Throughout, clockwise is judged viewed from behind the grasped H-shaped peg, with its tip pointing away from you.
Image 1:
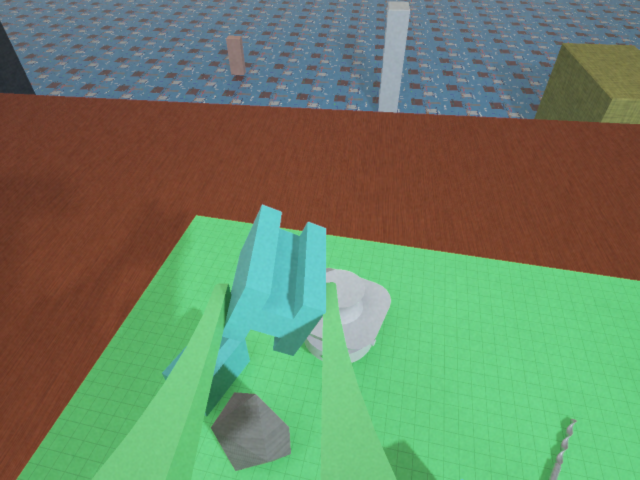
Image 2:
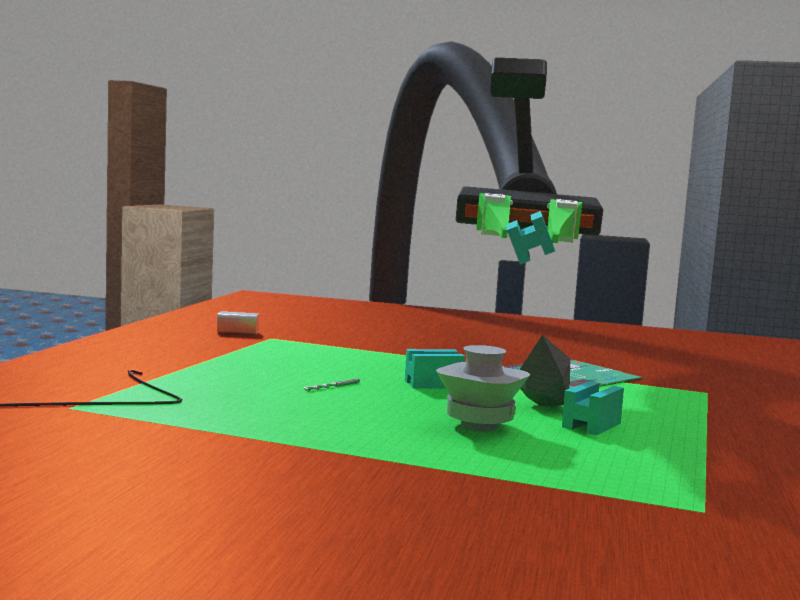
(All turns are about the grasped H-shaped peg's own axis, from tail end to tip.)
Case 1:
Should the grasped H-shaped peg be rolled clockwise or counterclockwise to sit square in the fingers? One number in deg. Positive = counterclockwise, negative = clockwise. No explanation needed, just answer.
27
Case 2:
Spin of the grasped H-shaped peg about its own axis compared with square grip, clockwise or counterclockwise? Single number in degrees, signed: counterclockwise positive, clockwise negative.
-27
